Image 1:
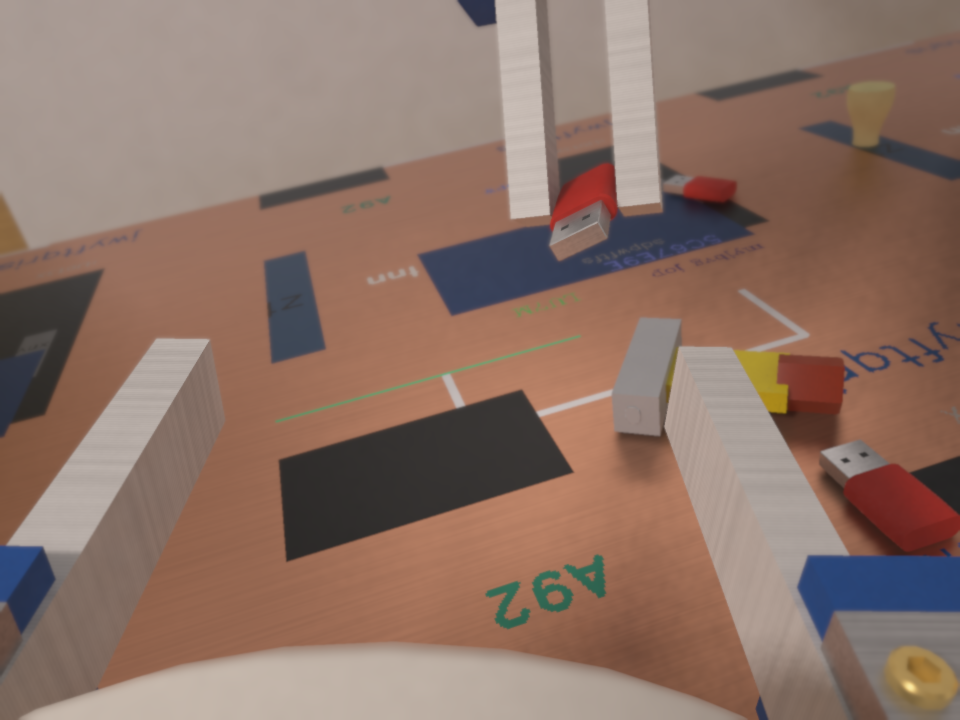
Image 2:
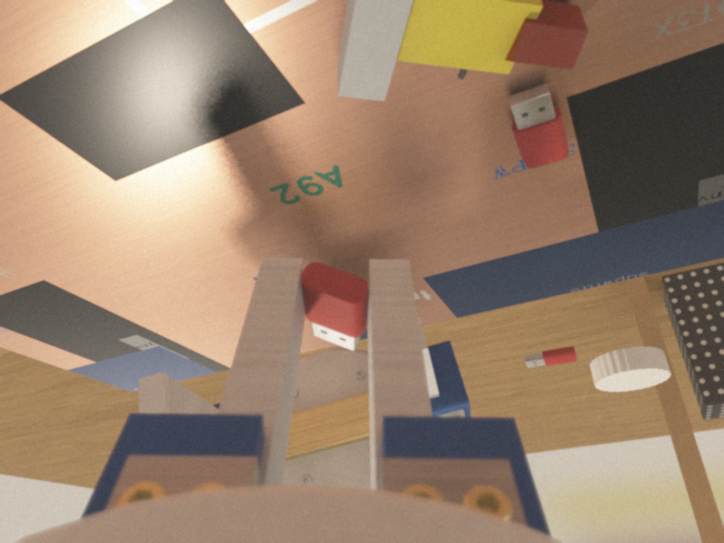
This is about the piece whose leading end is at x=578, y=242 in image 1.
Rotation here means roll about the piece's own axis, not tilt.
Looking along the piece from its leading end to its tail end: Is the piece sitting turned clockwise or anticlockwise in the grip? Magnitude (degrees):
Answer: anticlockwise, 21°
